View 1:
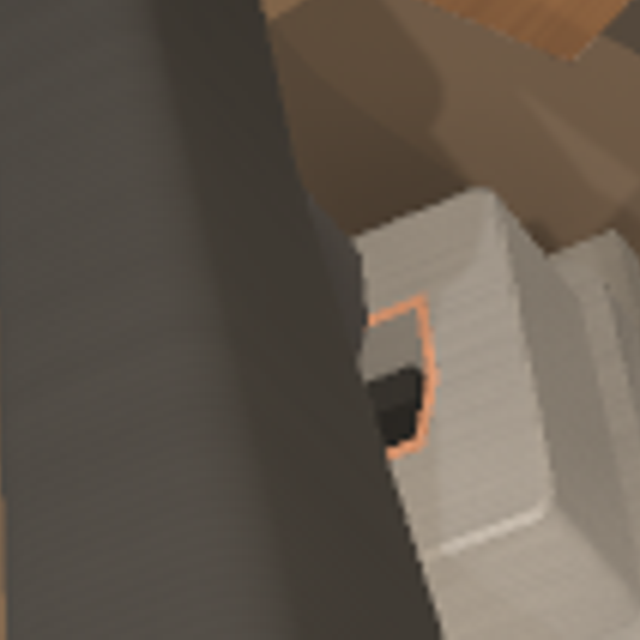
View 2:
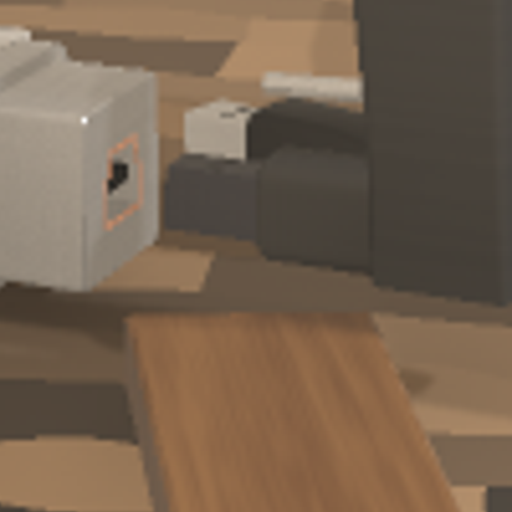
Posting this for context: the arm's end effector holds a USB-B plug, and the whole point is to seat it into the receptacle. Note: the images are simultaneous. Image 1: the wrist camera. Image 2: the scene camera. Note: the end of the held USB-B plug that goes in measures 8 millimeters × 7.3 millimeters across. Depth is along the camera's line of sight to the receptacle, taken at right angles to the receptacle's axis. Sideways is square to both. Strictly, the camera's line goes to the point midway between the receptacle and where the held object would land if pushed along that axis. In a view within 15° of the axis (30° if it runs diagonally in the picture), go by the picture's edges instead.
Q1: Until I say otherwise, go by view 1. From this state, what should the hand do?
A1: It's lined up and straight, so guide it straight in.
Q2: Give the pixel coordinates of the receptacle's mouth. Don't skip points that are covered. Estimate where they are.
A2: (365, 391)
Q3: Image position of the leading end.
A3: (312, 332)
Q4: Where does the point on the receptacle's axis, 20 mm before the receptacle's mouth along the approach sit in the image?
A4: (205, 215)
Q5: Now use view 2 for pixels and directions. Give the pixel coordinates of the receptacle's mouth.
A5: (122, 180)
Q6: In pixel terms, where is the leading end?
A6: (175, 188)
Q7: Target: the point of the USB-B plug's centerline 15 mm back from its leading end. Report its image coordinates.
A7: (295, 205)
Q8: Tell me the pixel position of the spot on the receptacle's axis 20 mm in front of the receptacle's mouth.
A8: (280, 202)
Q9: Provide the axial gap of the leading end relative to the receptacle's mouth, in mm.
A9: 6.9 mm
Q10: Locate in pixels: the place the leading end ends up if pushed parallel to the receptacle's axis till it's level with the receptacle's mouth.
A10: (122, 180)
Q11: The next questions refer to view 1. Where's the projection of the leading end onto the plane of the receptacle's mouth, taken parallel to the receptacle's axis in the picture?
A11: (365, 390)
